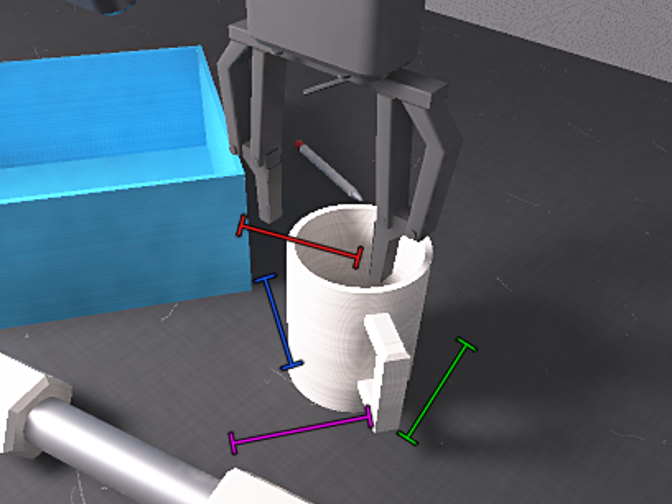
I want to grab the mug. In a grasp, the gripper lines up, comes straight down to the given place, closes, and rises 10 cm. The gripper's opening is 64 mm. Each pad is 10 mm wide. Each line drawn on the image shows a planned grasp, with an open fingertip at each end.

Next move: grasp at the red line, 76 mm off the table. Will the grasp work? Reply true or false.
true
